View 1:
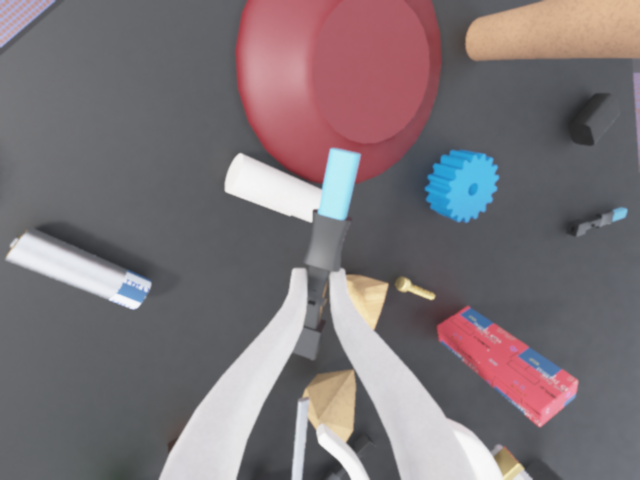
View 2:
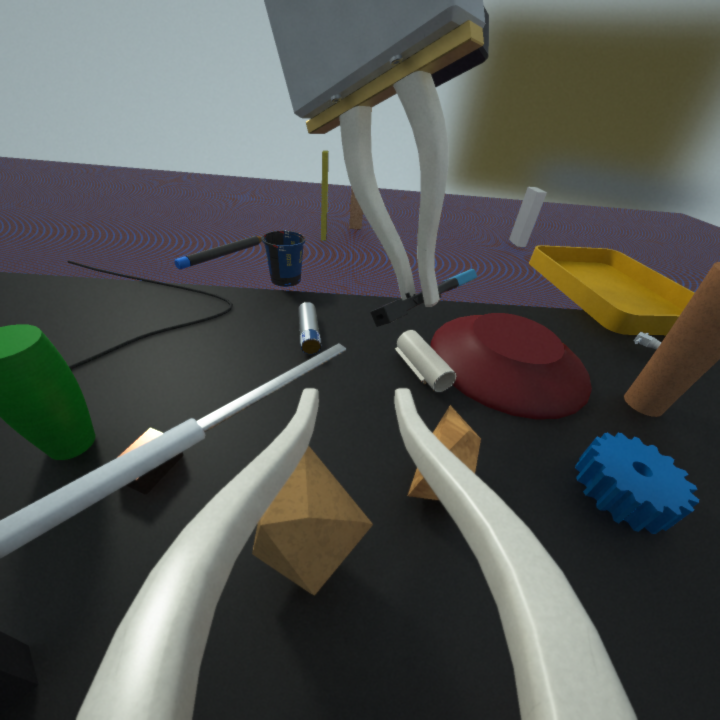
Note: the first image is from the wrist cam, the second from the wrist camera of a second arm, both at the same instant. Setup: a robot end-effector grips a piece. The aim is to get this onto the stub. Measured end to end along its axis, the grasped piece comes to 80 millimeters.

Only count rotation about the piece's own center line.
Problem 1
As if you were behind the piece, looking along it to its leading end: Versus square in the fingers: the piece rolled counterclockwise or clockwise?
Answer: Clockwise
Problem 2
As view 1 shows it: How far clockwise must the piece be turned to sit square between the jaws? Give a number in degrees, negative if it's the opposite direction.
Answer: -15
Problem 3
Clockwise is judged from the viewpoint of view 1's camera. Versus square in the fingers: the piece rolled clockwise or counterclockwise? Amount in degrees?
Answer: Clockwise, 15°
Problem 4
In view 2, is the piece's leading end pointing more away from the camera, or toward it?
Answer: Toward
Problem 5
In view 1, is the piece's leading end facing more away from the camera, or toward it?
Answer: Away
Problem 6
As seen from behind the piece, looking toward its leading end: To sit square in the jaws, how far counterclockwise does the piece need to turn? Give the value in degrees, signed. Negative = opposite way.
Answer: 15
